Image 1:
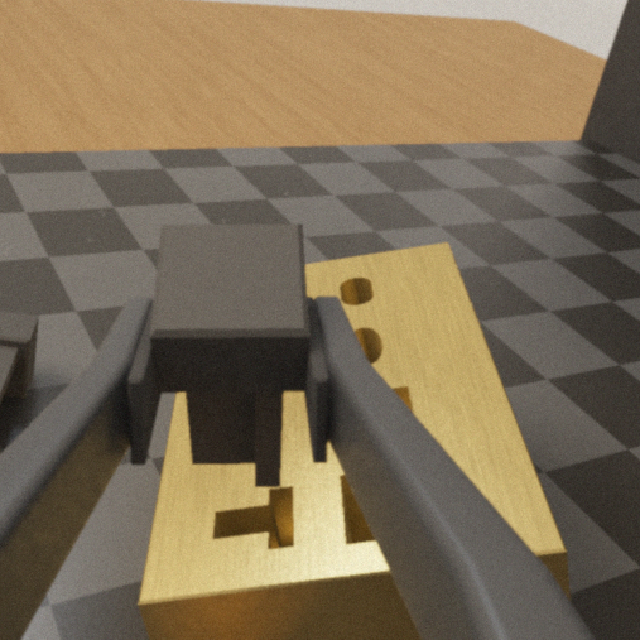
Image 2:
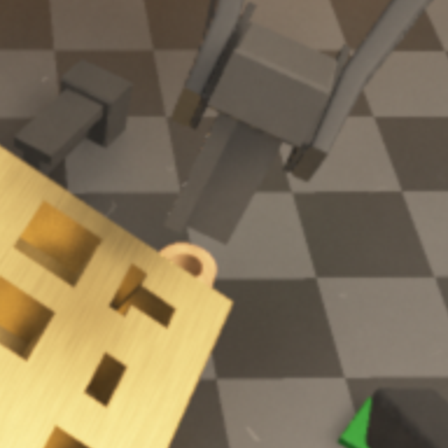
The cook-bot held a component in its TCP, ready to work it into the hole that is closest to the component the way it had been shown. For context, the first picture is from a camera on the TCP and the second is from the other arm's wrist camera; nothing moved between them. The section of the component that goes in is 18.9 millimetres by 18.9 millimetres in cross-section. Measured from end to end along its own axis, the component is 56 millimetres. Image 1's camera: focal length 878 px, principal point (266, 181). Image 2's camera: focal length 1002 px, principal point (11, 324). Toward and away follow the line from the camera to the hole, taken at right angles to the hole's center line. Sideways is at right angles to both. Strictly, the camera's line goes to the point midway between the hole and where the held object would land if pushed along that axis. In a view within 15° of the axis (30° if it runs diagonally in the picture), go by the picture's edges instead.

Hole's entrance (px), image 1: (253, 520)
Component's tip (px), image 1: (236, 447)
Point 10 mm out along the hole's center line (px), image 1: (245, 488)
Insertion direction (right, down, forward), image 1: [0.18, 0.91, 0.38]
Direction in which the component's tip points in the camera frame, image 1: [-0.01, 0.74, 0.67]
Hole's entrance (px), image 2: (146, 301)
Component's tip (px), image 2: (199, 225)
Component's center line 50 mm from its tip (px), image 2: (277, 75)
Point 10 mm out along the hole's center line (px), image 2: (160, 286)
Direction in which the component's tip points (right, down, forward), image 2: [-0.30, 0.74, 0.60]
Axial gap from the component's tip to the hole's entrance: 3.1 cm
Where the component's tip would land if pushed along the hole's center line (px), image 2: (151, 275)
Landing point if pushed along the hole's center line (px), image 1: (262, 551)
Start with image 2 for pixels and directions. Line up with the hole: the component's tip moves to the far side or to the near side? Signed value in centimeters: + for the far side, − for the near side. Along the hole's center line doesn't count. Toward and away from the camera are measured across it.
-0.9
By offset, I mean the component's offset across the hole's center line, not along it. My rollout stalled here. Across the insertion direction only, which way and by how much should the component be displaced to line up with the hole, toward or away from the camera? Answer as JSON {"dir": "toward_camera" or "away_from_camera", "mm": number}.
{"dir": "toward_camera", "mm": 9}
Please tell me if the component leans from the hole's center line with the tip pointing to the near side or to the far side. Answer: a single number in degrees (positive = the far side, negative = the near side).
-16
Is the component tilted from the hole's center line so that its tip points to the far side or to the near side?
Near side
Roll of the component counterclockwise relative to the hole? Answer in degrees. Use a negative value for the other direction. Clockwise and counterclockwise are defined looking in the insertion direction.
0
